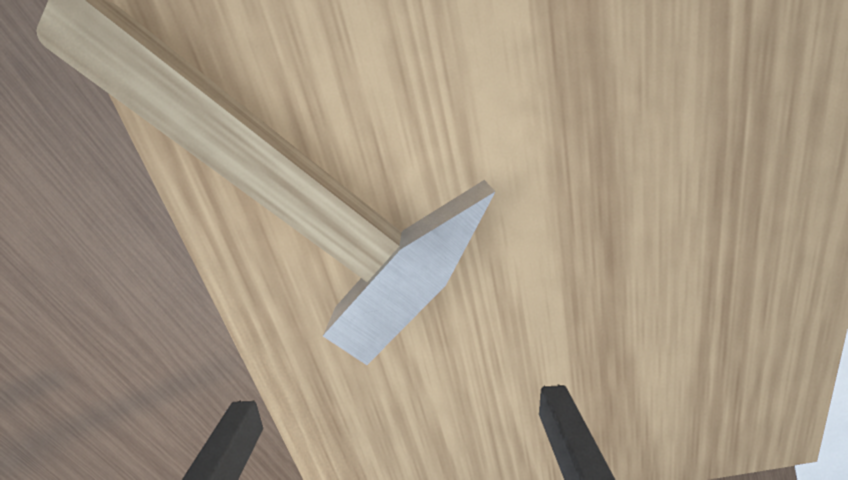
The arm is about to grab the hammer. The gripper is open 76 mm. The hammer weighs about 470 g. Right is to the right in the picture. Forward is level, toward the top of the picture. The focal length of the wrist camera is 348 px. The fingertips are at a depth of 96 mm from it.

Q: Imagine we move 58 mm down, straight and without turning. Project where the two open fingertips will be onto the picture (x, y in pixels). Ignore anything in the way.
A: [319, 302] and [494, 292]

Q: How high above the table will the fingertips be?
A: 31 mm

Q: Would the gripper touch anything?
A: No

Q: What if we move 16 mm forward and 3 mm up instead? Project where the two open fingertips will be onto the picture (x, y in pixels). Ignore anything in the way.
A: [246, 372] and [549, 357]

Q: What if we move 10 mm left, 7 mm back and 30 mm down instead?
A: [274, 358] and [482, 347]

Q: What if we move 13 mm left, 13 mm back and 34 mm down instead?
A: [272, 366] and [472, 355]

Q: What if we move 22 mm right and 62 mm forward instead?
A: [320, 187] and [674, 168]

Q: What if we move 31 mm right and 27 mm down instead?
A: [384, 347] and [601, 336]

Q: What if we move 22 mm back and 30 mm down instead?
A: [305, 390] and [506, 380]

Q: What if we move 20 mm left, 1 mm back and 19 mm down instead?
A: [226, 366] and [457, 355]

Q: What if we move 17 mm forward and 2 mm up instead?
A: [248, 366] and [547, 350]
